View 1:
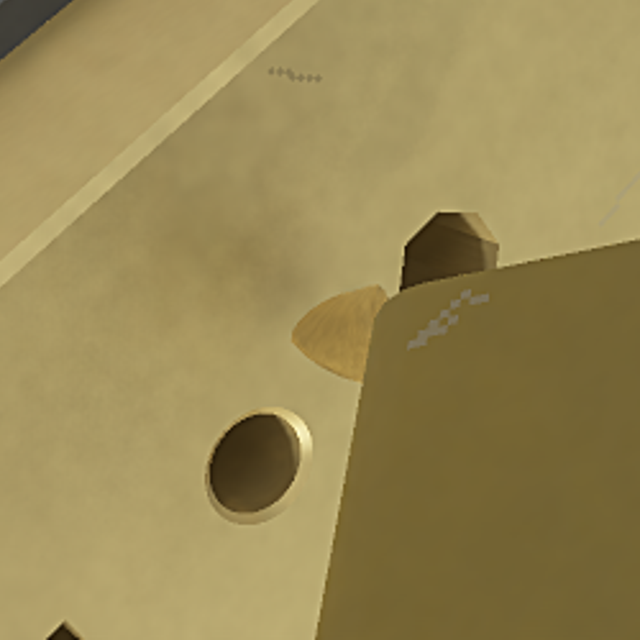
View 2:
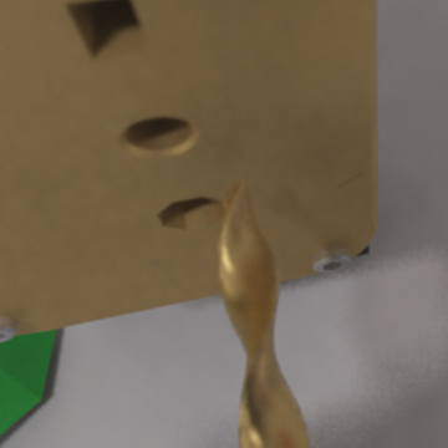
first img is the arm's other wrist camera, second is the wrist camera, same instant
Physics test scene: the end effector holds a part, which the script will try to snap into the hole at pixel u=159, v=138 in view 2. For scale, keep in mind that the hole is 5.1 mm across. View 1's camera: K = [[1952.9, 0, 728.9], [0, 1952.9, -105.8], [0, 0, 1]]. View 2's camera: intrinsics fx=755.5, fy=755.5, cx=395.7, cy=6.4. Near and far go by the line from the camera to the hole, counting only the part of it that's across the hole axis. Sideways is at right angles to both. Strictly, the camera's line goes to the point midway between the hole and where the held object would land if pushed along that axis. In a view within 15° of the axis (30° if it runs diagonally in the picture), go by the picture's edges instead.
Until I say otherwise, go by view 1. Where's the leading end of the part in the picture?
(331, 319)

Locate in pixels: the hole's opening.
(260, 465)

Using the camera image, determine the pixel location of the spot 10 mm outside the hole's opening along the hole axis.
(362, 526)

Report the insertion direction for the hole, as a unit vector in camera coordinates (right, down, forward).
[-0.65, -0.06, 0.75]

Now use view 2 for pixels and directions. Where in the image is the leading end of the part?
(236, 197)

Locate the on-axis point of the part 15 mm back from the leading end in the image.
(266, 388)

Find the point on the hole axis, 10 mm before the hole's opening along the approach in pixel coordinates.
(162, 262)

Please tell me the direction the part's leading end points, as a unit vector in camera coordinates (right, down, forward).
[-0.27, -0.75, 0.61]

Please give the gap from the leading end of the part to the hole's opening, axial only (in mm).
2.9 mm

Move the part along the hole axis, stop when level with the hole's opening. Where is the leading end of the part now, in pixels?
(233, 166)

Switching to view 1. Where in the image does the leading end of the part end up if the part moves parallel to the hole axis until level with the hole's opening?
(303, 306)

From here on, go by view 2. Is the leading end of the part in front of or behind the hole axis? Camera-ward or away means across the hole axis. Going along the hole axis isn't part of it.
behind

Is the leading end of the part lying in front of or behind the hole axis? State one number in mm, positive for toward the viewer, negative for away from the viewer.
-5.8

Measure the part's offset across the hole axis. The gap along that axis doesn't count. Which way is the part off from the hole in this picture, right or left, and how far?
Right, 5.7 mm

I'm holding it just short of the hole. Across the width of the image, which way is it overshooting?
To the right.
